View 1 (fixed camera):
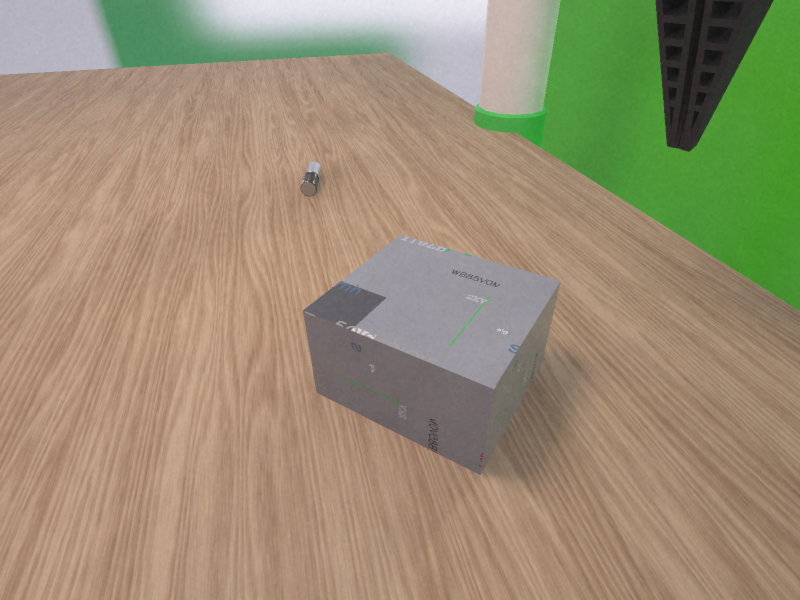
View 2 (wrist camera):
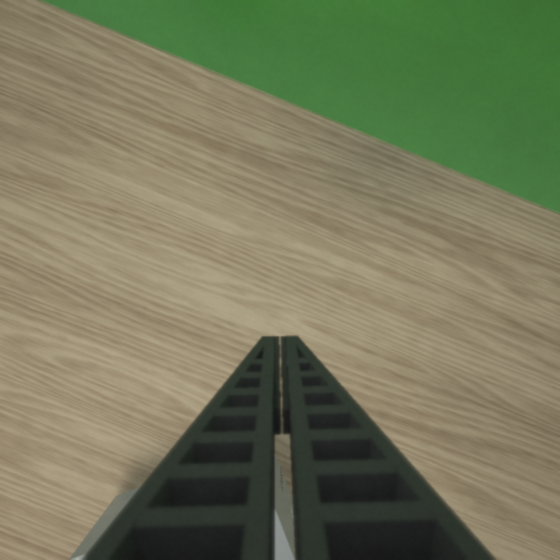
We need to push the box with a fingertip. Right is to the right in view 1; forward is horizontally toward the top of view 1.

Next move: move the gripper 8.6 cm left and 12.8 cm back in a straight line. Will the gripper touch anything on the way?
No
